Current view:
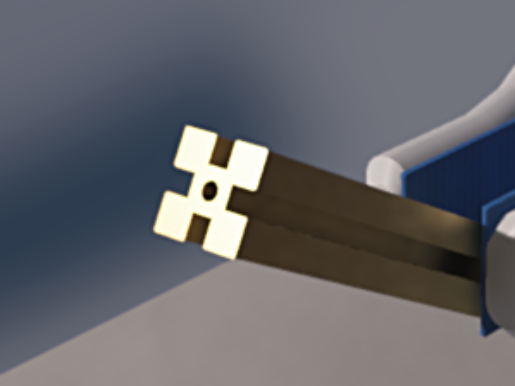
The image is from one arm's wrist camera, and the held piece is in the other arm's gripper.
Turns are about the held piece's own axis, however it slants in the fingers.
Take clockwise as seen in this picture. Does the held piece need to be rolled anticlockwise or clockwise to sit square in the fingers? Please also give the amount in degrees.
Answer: Clockwise, 6°
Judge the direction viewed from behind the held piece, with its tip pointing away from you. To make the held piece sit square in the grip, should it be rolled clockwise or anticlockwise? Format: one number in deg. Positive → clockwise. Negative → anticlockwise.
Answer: -6
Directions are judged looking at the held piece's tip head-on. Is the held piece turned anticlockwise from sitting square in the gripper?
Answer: Yes
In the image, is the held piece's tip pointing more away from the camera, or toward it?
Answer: Toward
